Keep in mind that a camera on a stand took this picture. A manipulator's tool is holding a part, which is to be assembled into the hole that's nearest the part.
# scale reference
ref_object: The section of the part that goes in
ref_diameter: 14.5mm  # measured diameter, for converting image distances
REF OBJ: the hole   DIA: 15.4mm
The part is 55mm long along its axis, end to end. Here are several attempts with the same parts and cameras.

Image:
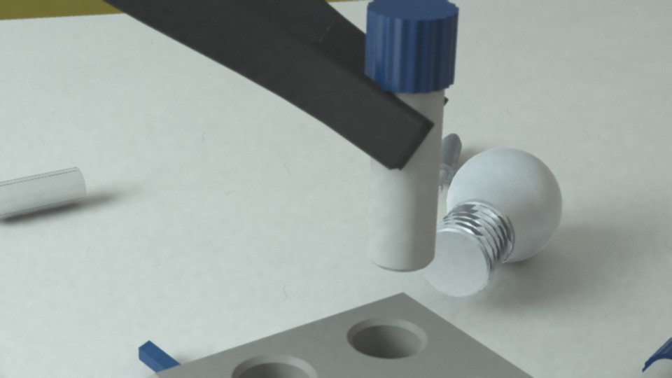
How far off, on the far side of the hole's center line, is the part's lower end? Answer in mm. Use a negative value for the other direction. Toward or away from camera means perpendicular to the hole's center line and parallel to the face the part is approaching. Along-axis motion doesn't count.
-0.4

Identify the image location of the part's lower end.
(400,257)

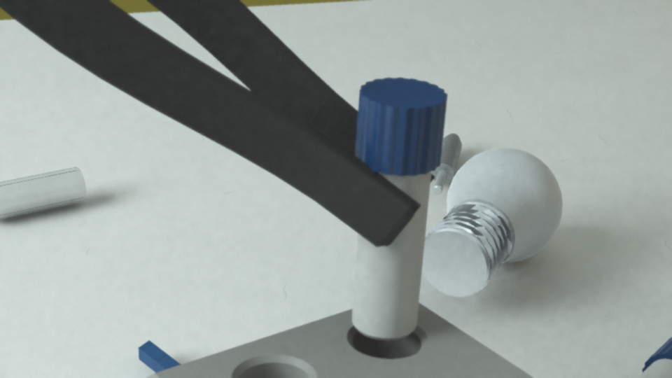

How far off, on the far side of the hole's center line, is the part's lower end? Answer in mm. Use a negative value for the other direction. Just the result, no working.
3.5

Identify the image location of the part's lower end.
(383,325)

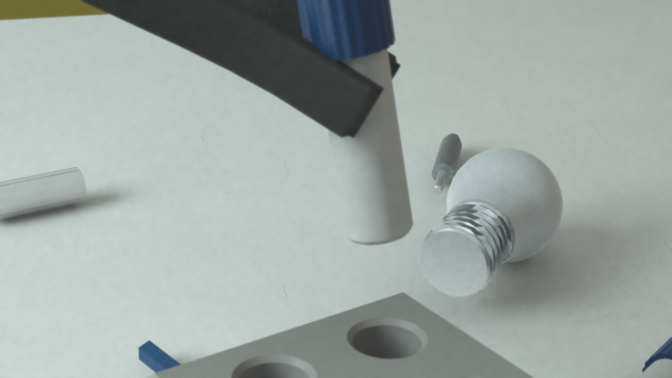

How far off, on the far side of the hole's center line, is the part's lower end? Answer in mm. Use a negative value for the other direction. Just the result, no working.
-2.3

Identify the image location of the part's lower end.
(379,232)

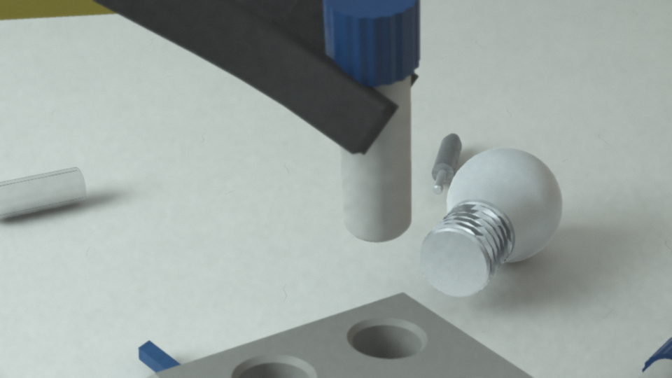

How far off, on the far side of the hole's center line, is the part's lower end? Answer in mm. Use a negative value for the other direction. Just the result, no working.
0.8

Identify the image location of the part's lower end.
(377,222)

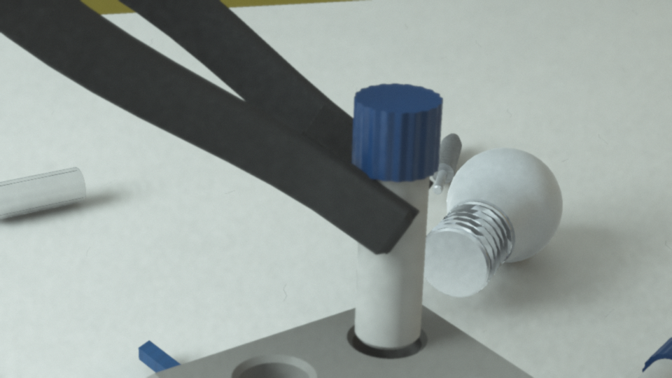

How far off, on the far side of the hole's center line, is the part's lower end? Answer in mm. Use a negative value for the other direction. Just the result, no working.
0.0

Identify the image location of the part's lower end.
(387,334)
